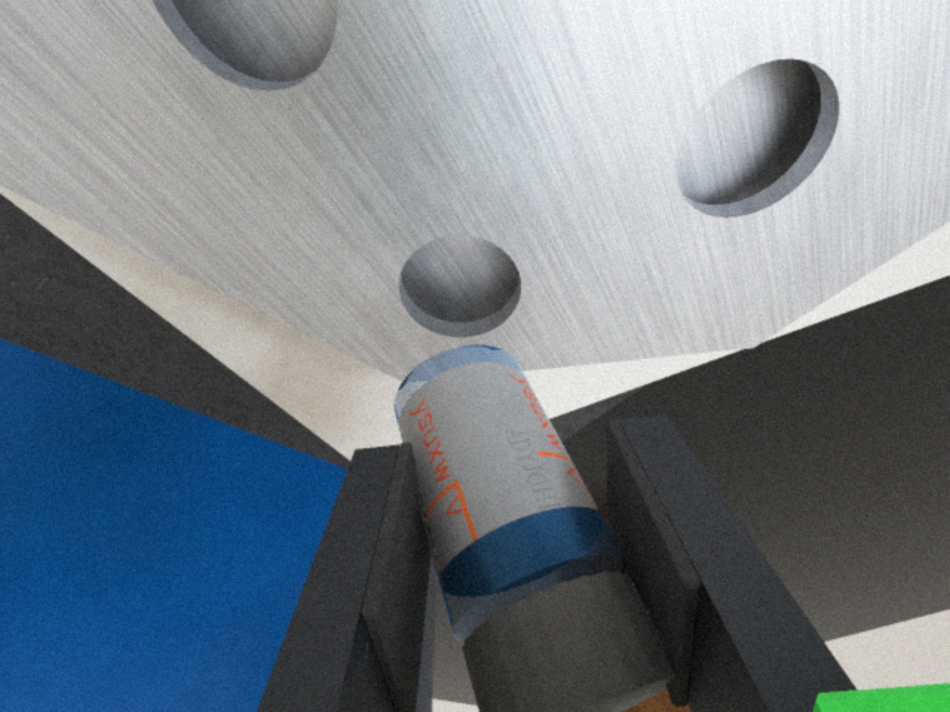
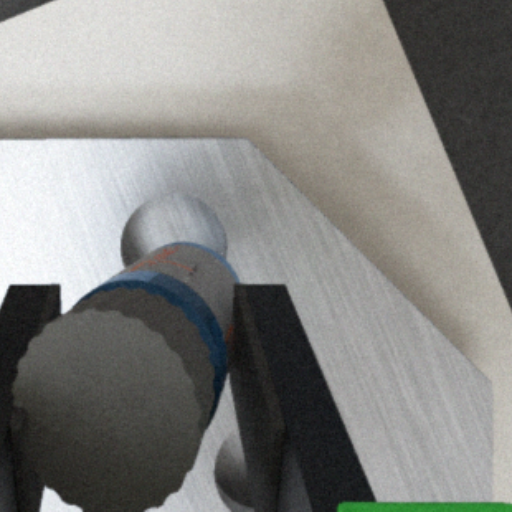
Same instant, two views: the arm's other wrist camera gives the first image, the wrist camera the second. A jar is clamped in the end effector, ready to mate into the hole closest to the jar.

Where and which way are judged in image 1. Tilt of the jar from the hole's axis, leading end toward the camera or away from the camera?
Toward

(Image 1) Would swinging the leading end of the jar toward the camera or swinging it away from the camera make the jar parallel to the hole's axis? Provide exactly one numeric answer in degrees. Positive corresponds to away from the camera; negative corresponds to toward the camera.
1.6

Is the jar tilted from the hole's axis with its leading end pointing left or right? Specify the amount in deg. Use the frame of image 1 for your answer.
Left, 17.0°

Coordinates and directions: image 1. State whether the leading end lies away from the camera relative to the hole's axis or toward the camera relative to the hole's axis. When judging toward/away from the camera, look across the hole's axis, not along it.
Toward

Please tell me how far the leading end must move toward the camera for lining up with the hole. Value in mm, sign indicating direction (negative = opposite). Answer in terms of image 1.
-2.9

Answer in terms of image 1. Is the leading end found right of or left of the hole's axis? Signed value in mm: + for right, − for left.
-0.6
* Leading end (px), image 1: (456, 387)
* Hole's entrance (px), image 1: (460, 290)
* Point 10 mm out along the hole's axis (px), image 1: (460, 314)
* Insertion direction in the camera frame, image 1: [-0.02, -0.69, 0.73]
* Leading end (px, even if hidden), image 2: (187, 299)
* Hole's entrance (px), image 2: (174, 247)
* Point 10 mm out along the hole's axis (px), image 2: (176, 255)
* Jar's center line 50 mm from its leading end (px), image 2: (117, 390)
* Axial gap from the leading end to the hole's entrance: 37.9 mm
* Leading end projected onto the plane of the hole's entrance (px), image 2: (174, 257)
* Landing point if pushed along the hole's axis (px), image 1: (458, 281)

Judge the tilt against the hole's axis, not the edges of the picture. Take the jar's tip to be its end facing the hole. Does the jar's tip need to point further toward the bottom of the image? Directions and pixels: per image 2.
No

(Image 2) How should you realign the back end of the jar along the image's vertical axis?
Tilt it down
